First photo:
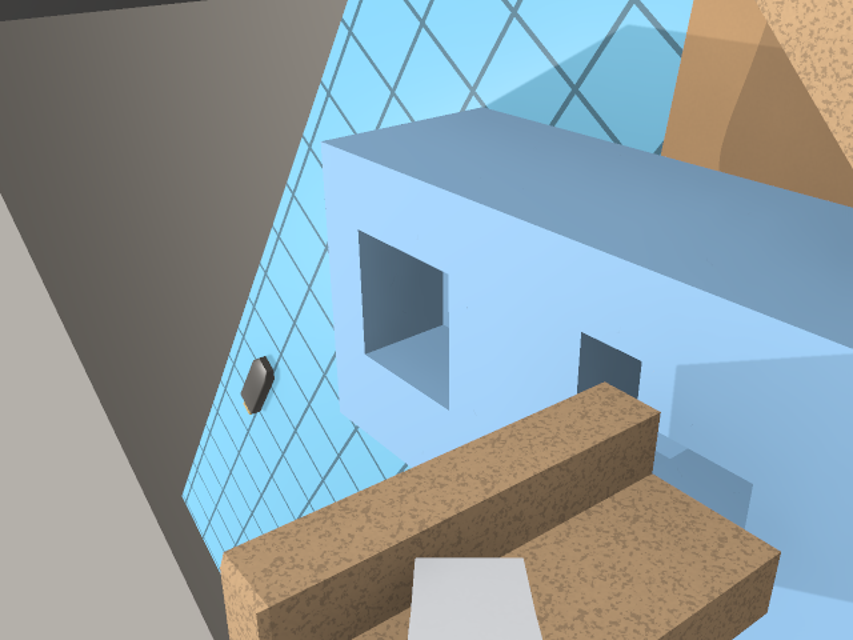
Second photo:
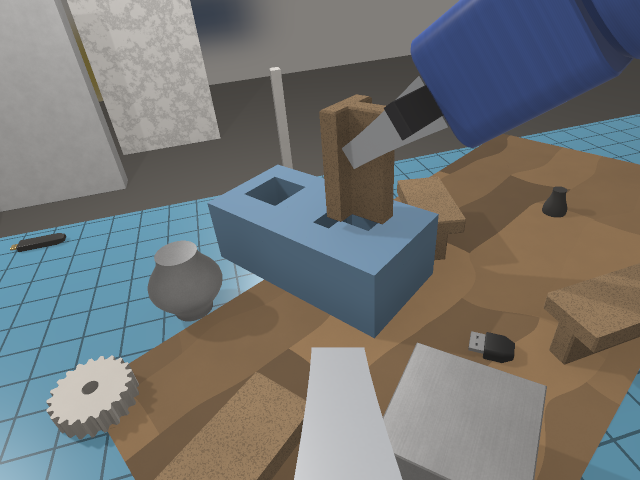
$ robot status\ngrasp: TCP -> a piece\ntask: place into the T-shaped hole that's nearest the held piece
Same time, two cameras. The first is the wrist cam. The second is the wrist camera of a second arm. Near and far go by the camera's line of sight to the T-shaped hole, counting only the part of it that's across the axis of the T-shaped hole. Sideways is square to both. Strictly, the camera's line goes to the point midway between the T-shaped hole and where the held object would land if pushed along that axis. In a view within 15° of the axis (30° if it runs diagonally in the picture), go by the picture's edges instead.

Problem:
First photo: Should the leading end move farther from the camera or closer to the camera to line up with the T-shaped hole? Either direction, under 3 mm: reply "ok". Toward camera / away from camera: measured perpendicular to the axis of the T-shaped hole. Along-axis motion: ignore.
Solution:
Farther

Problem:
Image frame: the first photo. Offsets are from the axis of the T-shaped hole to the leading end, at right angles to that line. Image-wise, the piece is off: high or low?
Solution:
Low

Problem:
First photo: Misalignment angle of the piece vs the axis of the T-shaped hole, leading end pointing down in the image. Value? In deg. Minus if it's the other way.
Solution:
+1.3

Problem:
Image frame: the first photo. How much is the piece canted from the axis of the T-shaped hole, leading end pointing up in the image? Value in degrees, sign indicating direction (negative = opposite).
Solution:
-1.3

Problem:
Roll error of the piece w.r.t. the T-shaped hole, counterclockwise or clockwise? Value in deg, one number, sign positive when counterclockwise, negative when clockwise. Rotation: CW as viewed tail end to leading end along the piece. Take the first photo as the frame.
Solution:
0.0

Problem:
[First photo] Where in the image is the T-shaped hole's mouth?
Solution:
(653, 464)

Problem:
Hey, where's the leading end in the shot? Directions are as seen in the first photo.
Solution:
(681, 518)

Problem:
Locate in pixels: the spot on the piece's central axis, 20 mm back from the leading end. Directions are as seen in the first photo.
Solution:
(601, 567)

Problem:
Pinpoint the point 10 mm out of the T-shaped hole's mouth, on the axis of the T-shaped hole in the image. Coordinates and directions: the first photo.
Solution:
(617, 485)

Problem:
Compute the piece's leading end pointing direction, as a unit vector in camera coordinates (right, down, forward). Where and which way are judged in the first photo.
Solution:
[0.80, -0.27, 0.54]

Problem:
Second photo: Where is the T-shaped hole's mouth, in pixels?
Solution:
(351, 217)

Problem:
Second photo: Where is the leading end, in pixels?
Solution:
(364, 214)

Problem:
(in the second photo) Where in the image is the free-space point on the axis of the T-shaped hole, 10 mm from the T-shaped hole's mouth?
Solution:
(350, 206)

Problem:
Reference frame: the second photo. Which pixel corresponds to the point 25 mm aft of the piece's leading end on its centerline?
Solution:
(364, 181)

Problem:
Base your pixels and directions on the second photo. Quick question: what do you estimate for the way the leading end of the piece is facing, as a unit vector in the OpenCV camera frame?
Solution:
[0.08, 0.83, 0.55]

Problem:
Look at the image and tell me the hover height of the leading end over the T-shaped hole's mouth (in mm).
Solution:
7.7

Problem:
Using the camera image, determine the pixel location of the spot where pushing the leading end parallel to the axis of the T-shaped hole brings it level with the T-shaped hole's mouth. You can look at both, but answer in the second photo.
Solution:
(365, 223)

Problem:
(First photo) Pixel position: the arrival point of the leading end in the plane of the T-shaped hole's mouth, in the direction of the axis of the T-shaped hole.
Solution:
(709, 500)

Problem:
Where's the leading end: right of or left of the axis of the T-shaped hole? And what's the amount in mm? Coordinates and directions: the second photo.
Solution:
9.6 mm right

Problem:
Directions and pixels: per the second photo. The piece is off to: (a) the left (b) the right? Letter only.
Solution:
b
